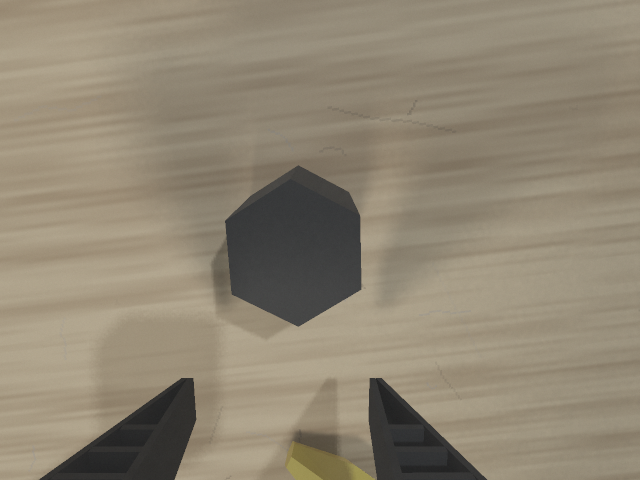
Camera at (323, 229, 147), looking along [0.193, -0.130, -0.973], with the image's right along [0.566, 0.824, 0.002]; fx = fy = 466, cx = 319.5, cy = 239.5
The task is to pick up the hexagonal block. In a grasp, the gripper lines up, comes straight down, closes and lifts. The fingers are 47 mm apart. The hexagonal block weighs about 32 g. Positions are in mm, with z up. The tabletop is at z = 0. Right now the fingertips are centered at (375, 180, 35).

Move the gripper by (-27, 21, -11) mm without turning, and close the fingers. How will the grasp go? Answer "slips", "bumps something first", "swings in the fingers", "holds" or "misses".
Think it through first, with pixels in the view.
Open fingertips: (203, 266) and (373, 266)
Their height above the table: 24 mm
Way in: clear.
The fingers overlap it by 17 mm from their tips.
Width at the pads: 31 mm
Once gripped, the pads press on it head-on.
Weight: about 32 g
Center of mass: (298, 236), 8 mm horizontally from the middle of where it's gripped
The pads can hold that.
Answer: holds
